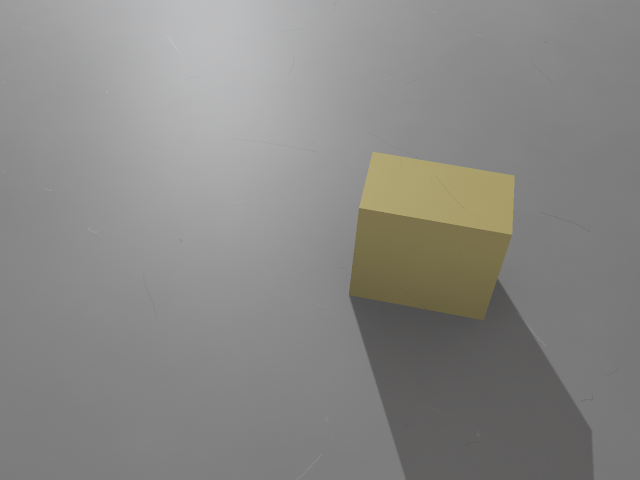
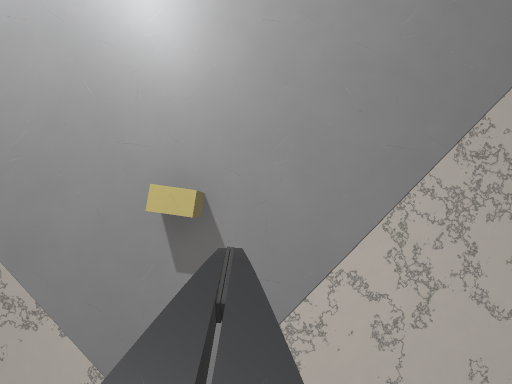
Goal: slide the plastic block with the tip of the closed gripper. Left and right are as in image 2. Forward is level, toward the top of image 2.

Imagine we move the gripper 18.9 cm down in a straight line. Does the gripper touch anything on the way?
No
